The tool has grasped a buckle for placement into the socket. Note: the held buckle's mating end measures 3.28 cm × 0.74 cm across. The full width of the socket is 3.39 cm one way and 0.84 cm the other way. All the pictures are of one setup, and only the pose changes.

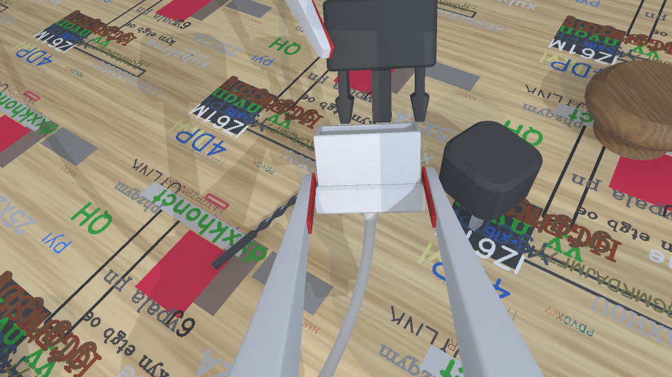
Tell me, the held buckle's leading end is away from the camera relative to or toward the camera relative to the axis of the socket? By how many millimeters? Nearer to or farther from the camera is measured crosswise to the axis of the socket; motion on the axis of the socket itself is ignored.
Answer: away, 3.2 mm
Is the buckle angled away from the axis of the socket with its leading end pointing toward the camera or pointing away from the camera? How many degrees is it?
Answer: toward, 4°
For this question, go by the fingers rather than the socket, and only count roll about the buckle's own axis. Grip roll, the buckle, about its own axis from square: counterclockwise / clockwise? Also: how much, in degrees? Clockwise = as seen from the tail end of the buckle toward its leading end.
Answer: clockwise, 30°
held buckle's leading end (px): [382, 120]
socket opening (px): [366, 128]
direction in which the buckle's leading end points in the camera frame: [0.06, 0.93, 0.37]

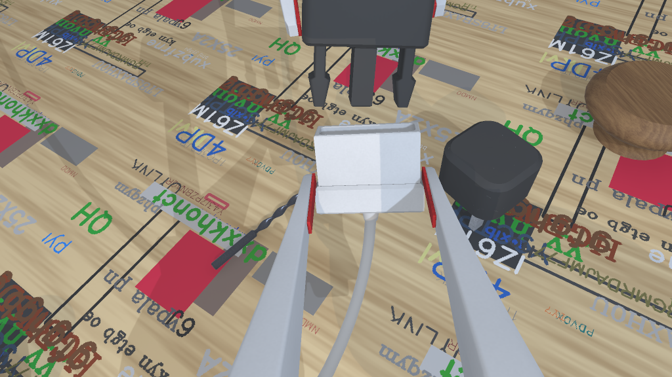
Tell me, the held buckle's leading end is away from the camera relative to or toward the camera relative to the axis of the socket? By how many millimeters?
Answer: toward, 13.2 mm
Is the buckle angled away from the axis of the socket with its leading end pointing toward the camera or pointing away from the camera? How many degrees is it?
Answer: away, 5°
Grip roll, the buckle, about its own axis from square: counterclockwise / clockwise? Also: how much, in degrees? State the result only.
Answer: clockwise, 1°
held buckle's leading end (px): [359, 102]
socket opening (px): [366, 128]
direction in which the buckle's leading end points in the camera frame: [-0.04, 0.85, 0.52]

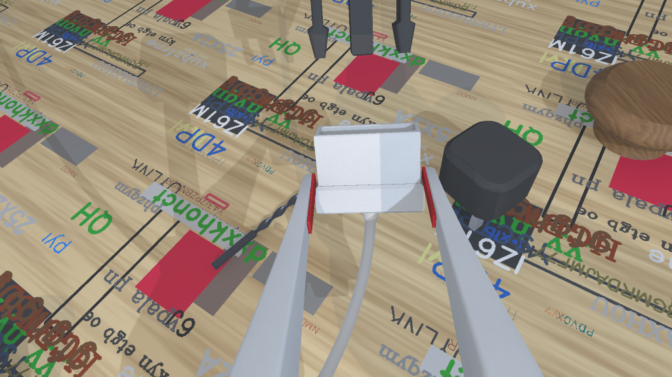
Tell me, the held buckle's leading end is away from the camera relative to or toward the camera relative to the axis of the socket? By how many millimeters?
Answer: toward, 7.5 mm
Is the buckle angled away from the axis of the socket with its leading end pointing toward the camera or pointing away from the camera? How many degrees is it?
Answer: toward, 2°
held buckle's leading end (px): [361, 54]
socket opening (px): [366, 128]
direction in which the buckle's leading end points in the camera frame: [0.06, 0.91, 0.40]

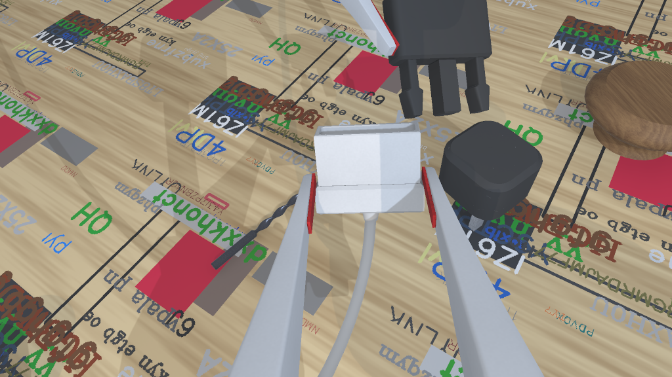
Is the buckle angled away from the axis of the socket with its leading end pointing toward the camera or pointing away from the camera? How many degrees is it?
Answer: toward, 24°
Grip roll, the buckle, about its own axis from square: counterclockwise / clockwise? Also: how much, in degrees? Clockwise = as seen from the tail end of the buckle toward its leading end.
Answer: clockwise, 9°
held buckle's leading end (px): [447, 114]
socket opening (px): [366, 128]
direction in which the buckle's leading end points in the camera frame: [0.11, 0.99, 0.03]

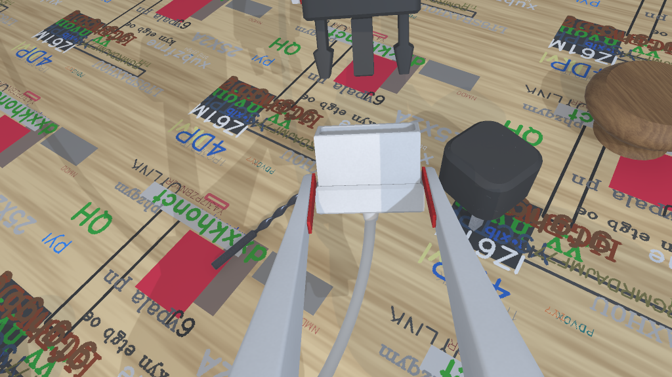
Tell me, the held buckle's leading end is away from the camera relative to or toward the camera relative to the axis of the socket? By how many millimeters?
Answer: 0.0 mm
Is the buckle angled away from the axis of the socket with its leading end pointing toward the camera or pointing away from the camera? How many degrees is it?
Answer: 0°
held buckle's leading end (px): [364, 74]
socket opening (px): [366, 128]
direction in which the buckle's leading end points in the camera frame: [0.07, 0.90, 0.44]

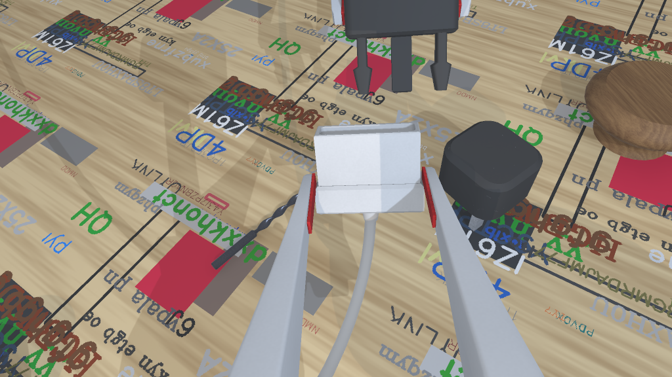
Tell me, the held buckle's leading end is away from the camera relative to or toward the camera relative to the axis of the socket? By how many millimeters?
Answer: away, 2.3 mm
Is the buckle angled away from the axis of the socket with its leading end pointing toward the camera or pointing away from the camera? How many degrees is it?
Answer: toward, 11°
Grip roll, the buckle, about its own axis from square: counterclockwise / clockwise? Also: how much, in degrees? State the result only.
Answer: 0°
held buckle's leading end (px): [401, 91]
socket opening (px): [366, 128]
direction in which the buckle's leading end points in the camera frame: [0.06, 0.96, 0.26]

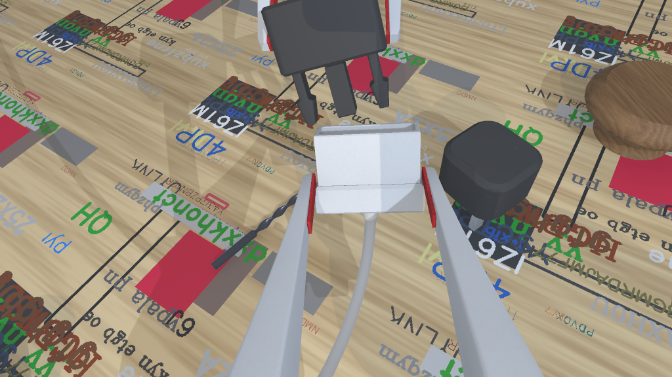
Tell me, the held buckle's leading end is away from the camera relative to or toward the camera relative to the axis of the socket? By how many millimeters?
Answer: away, 2.0 mm
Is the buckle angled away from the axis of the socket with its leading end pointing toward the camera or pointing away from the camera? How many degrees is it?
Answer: toward, 1°
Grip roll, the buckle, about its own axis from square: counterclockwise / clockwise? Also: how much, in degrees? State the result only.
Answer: 0°
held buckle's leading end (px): [348, 113]
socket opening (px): [366, 128]
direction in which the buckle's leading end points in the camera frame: [0.26, 0.87, 0.41]

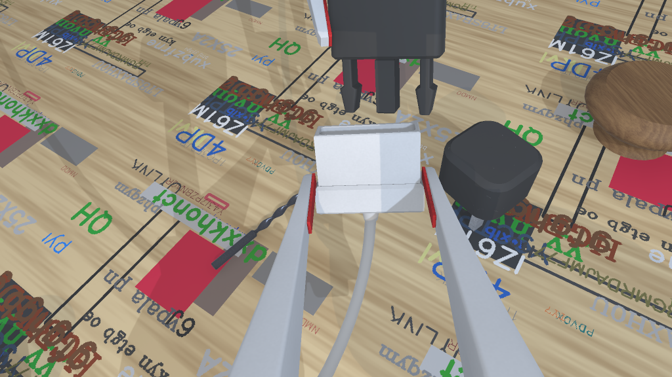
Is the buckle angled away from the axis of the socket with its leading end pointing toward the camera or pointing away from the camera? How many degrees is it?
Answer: 0°
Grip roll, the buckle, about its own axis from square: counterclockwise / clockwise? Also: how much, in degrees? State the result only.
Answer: clockwise, 26°
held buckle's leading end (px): [388, 110]
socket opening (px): [366, 128]
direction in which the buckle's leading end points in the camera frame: [0.07, 0.90, 0.44]
